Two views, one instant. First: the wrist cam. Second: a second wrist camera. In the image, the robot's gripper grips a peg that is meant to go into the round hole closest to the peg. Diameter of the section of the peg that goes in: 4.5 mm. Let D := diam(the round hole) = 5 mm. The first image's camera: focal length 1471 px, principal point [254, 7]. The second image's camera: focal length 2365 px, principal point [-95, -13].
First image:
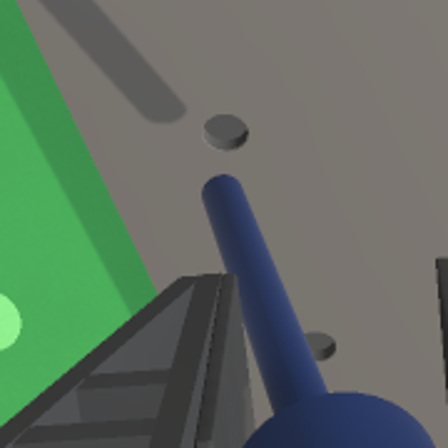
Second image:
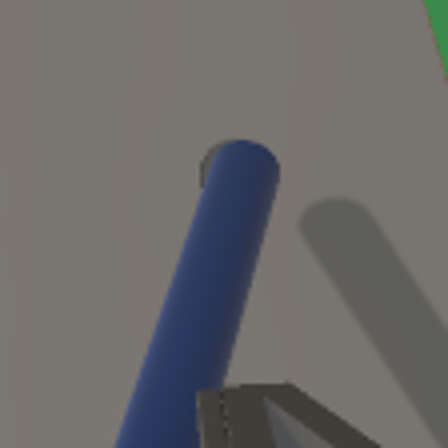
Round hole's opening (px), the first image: [224, 133]
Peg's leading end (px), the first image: [222, 194]
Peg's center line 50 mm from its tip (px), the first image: [310, 428]
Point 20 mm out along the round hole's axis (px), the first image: [217, 253]
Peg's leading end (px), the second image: [245, 172]
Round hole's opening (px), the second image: [237, 176]
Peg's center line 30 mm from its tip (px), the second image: [177, 393]
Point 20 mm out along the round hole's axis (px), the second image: [257, 202]
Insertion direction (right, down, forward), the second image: [0.08, 0.00, 1.00]
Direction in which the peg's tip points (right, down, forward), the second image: [0.25, -0.32, 0.91]
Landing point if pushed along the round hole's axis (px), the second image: [236, 162]
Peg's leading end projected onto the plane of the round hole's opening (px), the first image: [225, 140]
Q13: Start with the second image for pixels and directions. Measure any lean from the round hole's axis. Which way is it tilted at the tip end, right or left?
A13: right
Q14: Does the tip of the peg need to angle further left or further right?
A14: Further left
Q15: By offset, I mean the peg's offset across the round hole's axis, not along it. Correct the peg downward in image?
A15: Yes
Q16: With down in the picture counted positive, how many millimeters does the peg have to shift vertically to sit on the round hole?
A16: 1.0 mm
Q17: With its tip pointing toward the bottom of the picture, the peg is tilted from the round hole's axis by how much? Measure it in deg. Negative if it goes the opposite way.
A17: -19
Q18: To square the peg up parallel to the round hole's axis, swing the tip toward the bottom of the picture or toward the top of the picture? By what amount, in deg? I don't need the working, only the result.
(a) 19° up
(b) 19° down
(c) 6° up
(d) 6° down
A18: b
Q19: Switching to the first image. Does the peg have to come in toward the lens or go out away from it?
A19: in
